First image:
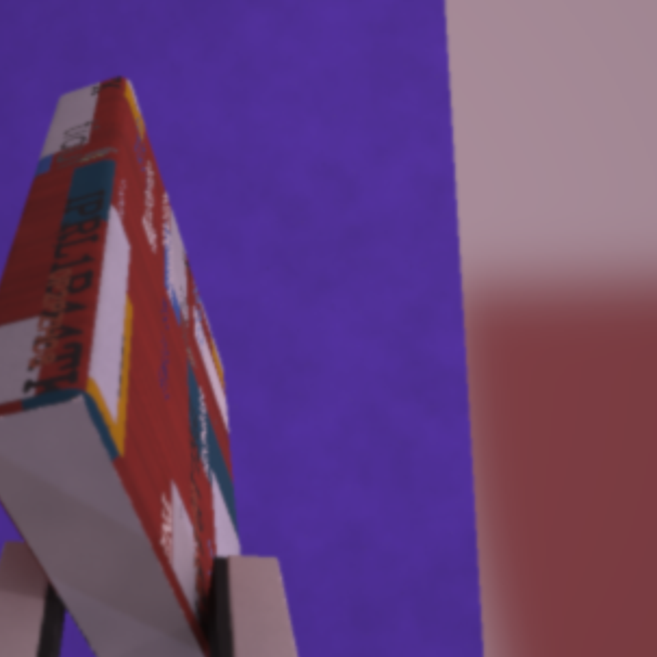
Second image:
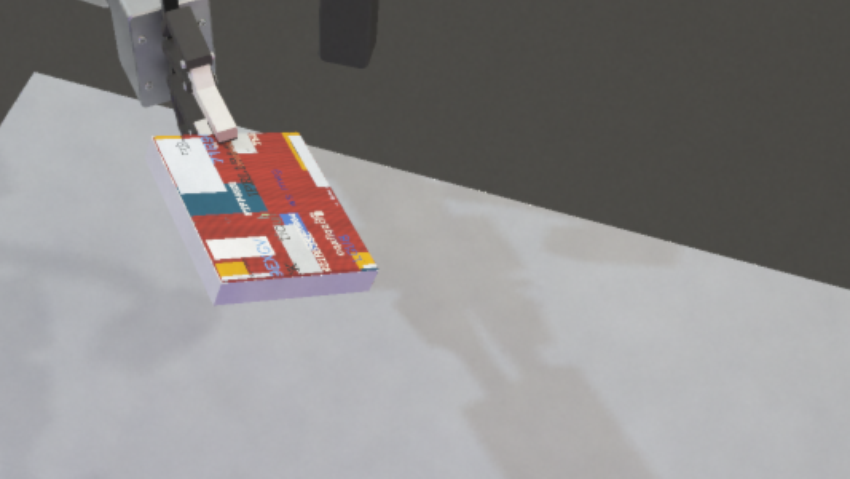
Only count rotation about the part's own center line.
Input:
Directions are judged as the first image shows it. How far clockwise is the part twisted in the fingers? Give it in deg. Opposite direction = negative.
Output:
-19.6
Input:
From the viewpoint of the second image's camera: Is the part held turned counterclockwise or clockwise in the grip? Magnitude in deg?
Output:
19.6 degrees clockwise
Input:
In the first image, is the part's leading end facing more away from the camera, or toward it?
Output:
Away
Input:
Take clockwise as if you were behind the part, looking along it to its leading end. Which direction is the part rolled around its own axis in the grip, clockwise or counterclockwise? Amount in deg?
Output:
19.6 degrees counterclockwise
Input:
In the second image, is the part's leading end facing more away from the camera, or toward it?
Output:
Toward
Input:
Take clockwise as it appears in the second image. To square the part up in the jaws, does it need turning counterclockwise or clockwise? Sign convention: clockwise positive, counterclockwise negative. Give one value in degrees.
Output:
-19.6
